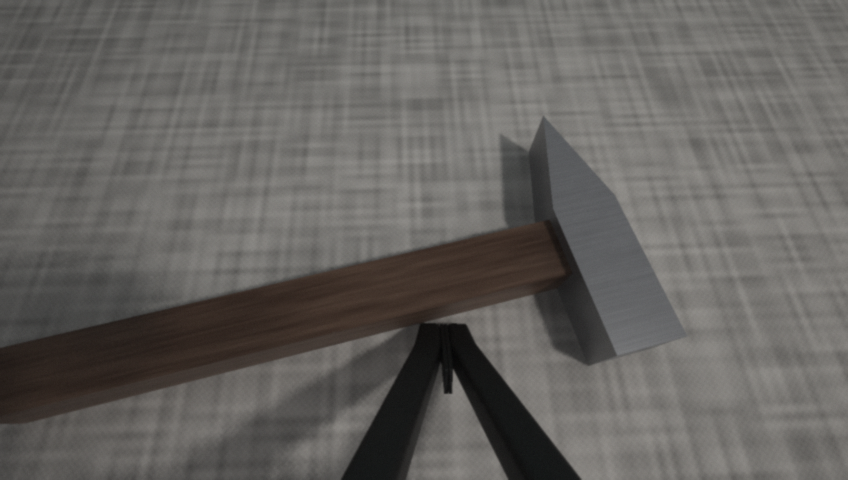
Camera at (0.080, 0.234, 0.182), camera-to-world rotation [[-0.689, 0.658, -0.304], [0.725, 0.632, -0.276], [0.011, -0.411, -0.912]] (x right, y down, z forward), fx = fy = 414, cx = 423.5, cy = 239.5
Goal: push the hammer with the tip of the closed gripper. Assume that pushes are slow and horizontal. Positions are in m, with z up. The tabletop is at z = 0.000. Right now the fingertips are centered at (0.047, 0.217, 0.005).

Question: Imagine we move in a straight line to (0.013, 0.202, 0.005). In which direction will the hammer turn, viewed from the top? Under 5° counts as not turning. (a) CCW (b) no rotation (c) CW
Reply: c

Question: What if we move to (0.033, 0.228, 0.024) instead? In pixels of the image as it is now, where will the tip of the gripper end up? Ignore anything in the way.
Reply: (492, 318)

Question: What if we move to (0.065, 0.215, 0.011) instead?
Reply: (410, 360)

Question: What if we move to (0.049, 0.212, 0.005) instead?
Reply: (432, 330)

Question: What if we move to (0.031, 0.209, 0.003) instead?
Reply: (455, 296)

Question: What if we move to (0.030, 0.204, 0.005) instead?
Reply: (447, 285)

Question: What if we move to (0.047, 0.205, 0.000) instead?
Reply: (423, 317)
